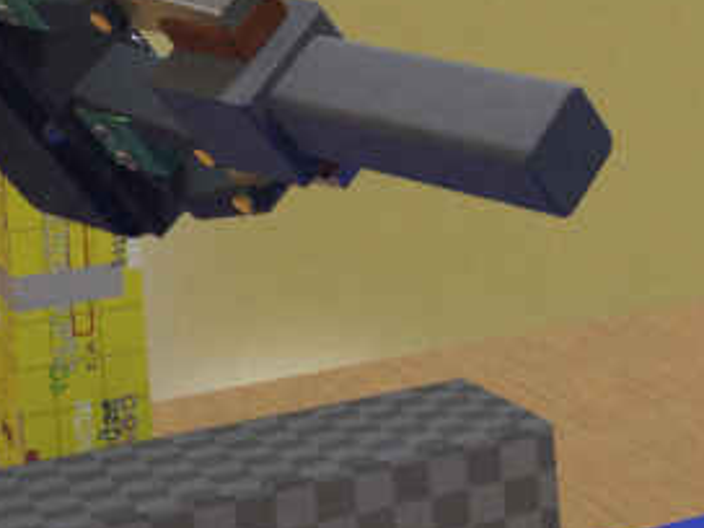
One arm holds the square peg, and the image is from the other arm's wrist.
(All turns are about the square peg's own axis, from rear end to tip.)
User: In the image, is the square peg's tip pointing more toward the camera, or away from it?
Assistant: toward
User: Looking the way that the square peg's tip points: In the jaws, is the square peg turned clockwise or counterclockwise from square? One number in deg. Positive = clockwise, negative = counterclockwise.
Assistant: 3.4
